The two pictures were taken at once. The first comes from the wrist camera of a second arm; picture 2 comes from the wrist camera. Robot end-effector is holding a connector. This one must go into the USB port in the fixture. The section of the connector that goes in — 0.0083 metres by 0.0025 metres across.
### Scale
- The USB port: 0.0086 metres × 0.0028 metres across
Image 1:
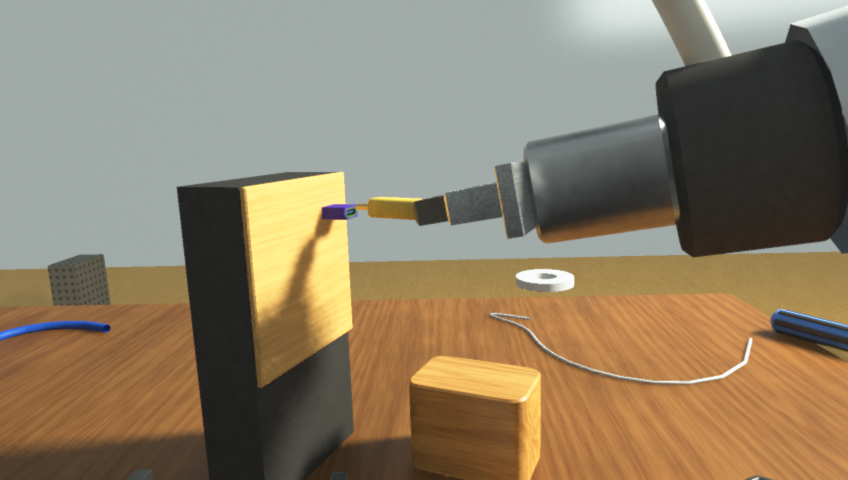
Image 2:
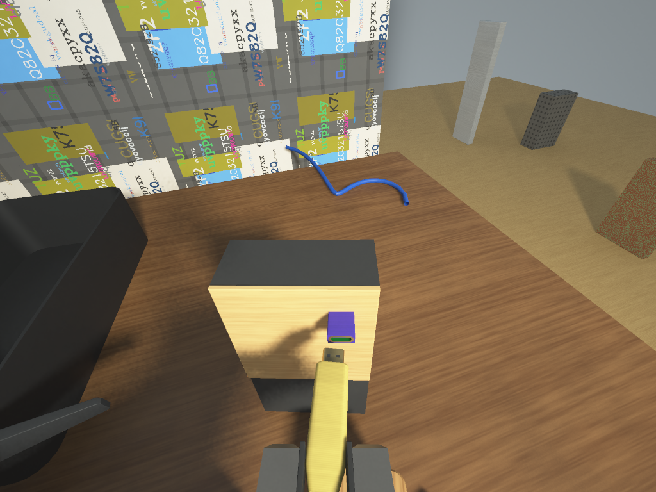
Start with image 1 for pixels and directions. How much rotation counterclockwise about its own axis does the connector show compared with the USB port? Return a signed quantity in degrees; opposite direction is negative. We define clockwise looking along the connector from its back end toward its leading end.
-2

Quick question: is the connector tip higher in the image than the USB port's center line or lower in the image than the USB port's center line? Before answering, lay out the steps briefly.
Leading end at [360, 206], USB port at [351, 212]
Gap along the axis ≈ 6.5 mm
Pushed straight in, it lands at [347, 205]
Its miss has a component of 6.2 px up in the image
Scale that way ≈ 2.24 px/mm
Offset = 6.2 / 2.24 = 2.8 mm
Answer: Higher

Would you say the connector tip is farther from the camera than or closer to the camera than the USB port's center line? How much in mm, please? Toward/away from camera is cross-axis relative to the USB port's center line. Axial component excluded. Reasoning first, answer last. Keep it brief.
Image 1: leading end at [360, 206], USB port at [351, 212]
Image 2: leading end at [333, 349], USB port at [341, 339]
Let g be the gap along the axis, d the offset away from image 1's camera, and s the offset downward in image 1
s ≈ -2.8 mm
In image 1 it looks 4.1 mm out along the axis: 0.87 g + 0.49 d = 4.1
In image 2 it looks -2.9 mm across the axis (right is positive): 0.99 d - 0.14 s = -2.9
Solving: g = 6.6 mm, d = -3.3 mm
Answer: 3.3 mm closer

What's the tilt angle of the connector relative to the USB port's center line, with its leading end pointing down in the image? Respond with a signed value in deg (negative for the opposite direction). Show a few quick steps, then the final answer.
Leading end at [360, 206]
20 mm back along its center line: [400, 208]
If it were straight, that would be at [401, 207]
The difference has a component of 1.2 px down in the image
At about 2.35 px/mm, that's 1.2 / 2.35 = 0.5 mm
Its back end leans asin(0.5 / 20) = 1° that way, so its leading end points up in the image
Answer: -1
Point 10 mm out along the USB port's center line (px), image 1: [370, 212]
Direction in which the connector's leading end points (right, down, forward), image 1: [-0.91, -0.07, 0.42]
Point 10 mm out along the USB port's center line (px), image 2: [341, 362]
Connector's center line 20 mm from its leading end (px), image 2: [329, 404]
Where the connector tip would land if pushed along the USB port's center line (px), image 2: [334, 334]
